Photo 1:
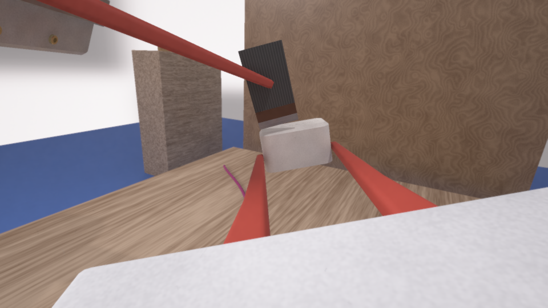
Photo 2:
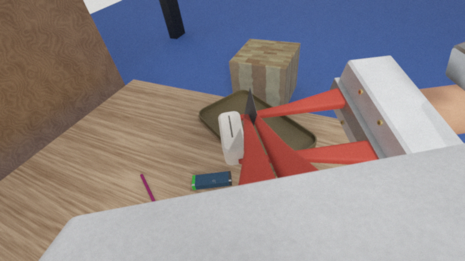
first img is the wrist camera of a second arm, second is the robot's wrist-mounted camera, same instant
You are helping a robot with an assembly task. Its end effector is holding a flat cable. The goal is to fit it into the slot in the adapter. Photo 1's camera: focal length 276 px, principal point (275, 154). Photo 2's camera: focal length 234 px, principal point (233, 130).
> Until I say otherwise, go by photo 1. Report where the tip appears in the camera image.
(279, 124)
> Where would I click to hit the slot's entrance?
(298, 123)
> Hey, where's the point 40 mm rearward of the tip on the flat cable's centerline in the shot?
(261, 50)
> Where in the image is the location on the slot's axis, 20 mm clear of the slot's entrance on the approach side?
(294, 89)
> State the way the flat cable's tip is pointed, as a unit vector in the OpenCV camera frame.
[0.23, 0.87, 0.44]
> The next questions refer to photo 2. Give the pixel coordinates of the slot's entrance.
(230, 125)
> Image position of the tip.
(245, 133)
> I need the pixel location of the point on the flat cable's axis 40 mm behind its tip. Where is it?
(252, 102)
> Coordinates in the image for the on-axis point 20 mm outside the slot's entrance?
(228, 110)
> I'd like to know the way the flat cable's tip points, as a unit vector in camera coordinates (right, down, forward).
[-0.08, 0.51, 0.86]
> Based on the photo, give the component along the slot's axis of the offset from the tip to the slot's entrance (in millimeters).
4 mm
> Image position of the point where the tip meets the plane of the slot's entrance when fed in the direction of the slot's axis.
(245, 135)
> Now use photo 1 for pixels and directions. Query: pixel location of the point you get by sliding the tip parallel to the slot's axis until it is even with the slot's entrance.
(280, 130)
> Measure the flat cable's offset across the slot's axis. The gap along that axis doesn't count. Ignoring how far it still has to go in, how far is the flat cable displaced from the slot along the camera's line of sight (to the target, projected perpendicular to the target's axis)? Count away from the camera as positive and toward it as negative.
-12 mm
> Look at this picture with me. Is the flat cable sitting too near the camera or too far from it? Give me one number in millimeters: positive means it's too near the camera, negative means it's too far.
+12 mm
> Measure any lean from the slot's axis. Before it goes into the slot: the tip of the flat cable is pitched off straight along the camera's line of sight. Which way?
Away from the lens
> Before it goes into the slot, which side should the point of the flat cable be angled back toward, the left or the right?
It should be angled back toward the left.
